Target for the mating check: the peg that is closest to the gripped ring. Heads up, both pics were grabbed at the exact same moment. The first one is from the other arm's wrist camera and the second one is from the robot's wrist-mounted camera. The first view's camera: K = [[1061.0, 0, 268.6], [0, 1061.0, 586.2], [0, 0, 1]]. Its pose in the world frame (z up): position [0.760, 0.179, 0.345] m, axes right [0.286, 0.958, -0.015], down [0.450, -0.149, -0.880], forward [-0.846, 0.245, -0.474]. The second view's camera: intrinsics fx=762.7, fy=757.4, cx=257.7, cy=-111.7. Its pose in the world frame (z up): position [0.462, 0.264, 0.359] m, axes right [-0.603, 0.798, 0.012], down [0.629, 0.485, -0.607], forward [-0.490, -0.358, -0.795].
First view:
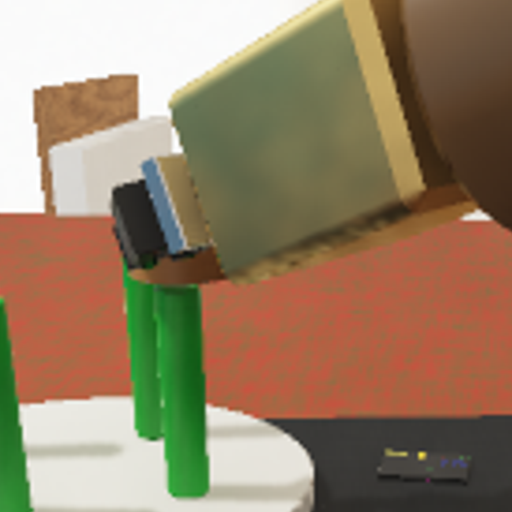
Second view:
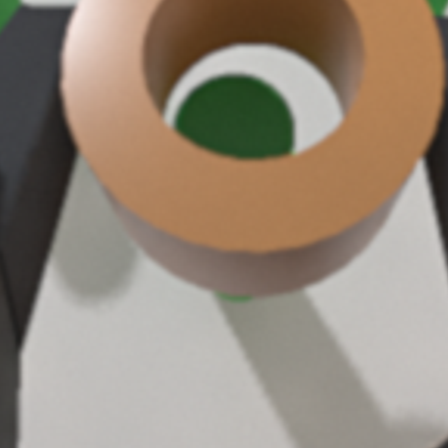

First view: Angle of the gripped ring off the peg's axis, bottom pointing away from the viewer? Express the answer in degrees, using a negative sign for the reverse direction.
0
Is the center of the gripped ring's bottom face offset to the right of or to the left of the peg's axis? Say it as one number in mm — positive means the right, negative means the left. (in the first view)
2.3
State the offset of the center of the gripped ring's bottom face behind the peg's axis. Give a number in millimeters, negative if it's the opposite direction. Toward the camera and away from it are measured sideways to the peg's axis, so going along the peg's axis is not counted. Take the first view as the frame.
0.9
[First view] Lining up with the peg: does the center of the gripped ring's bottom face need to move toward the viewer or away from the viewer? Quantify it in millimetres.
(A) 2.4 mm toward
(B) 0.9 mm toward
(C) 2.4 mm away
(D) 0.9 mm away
B
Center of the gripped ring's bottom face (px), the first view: x=184, y=273
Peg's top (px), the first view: x=177, y=284
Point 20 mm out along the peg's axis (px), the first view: x=173, y=215
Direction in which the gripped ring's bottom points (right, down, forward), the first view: [0.02, 0.88, 0.48]
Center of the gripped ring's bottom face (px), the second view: x=253, y=128
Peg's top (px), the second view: x=233, y=127
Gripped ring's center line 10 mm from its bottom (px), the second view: x=253, y=92
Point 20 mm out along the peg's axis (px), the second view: x=231, y=50
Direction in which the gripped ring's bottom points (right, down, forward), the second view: [0.00, 0.61, 0.79]
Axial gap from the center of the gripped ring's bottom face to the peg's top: 3.2 mm
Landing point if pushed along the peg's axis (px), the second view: x=253, y=138
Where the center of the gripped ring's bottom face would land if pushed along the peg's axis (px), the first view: x=184, y=283
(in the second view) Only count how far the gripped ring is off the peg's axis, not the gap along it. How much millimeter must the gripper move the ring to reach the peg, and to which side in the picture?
2.2 mm to the left
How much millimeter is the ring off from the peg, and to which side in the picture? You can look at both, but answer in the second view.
2.2 mm to the right
